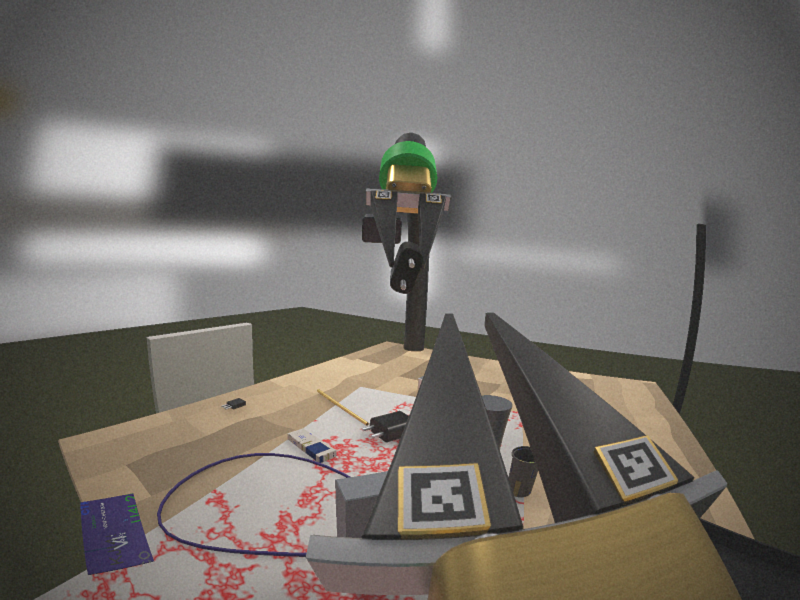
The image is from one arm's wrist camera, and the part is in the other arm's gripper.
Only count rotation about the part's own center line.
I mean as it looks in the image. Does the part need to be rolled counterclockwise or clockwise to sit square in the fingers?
counterclockwise
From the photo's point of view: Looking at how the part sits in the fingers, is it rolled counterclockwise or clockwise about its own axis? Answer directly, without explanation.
clockwise
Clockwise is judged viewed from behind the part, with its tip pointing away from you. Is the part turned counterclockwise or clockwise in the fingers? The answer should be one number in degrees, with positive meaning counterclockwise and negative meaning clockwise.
16
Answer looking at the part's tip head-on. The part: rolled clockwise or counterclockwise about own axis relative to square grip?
clockwise
